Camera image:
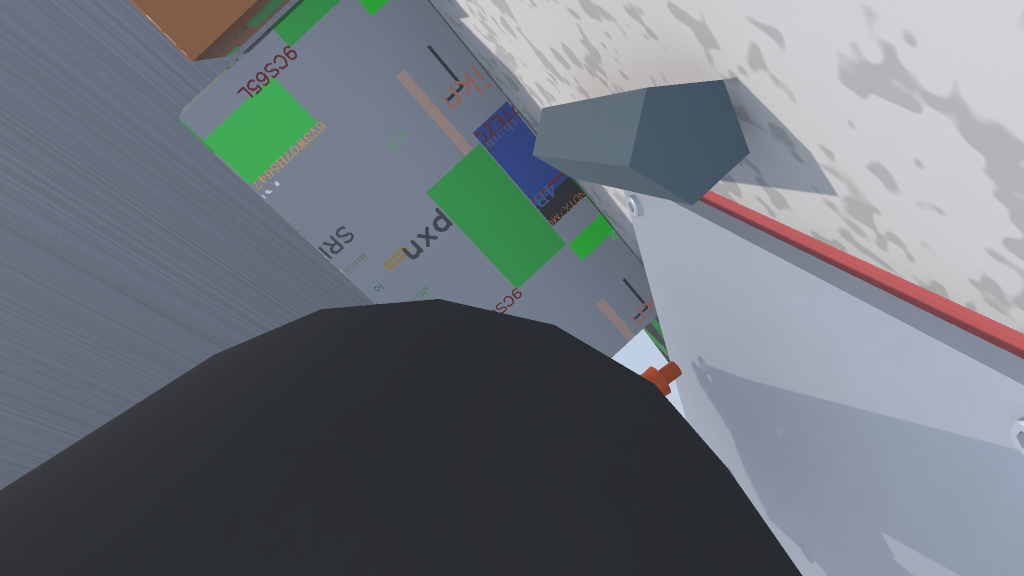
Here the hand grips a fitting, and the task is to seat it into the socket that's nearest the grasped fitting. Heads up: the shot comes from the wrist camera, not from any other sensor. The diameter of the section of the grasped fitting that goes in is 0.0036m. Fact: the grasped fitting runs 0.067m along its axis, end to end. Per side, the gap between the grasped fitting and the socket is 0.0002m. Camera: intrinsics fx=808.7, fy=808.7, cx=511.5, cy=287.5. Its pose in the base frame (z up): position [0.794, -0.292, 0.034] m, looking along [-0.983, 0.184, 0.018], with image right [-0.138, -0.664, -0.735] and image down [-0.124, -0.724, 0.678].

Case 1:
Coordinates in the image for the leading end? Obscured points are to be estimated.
[676, 367]

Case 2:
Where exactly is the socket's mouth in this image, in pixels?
[703, 365]

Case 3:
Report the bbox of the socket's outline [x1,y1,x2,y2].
[698, 356, 708, 374]

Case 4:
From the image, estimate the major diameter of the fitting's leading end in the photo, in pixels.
17 px

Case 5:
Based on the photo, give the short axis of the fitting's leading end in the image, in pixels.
5 px

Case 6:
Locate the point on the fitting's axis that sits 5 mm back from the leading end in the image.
[657, 381]

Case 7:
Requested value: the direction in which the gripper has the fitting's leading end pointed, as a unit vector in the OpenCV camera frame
[0.81, -0.55, 0.21]

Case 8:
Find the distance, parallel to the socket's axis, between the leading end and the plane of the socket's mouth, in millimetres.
3.4 mm

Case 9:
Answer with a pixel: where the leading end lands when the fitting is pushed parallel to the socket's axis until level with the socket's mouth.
[690, 361]

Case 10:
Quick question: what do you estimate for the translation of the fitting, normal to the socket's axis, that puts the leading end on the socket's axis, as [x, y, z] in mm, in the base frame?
[6.1, -2.2, -0.8]

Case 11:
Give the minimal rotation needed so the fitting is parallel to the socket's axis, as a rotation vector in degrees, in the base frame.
[-10, -1, 3]

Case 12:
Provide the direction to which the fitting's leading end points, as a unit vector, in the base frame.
[-0.25, -0.10, -0.96]

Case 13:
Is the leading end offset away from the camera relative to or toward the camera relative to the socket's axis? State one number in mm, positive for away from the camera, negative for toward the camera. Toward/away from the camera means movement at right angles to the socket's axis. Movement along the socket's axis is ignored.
+6.3

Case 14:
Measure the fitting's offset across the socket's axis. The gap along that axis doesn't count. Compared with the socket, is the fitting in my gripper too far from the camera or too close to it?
It's too far from the camera.

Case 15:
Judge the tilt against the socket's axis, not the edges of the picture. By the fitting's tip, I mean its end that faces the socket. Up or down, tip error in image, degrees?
Up 11°

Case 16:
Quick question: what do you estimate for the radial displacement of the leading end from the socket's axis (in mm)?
6.6 mm
